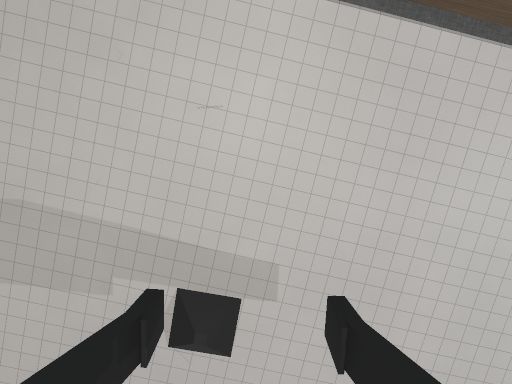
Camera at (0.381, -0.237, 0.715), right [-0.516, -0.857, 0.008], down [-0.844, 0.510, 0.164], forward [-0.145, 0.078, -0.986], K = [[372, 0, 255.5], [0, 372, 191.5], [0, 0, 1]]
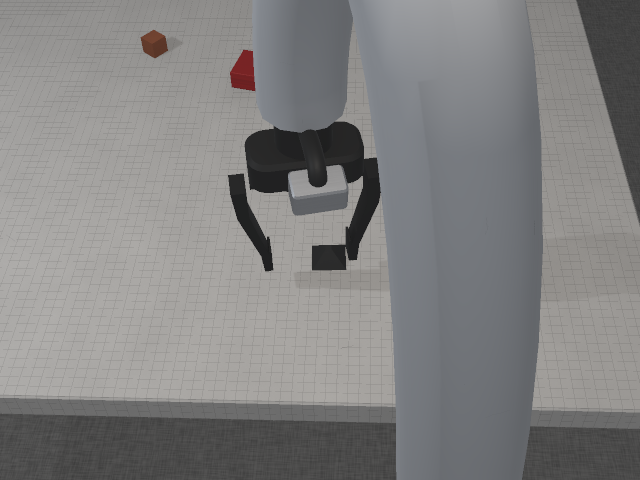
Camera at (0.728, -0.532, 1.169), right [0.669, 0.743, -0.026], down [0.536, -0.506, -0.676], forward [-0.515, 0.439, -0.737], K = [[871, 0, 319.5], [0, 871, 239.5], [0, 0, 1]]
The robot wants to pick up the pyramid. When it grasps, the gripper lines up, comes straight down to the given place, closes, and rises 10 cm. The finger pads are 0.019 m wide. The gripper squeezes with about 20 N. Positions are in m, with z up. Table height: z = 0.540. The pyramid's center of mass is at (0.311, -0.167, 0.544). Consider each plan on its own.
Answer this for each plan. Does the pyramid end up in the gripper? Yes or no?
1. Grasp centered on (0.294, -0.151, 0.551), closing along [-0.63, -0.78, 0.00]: No
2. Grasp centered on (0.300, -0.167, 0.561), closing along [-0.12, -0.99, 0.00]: No
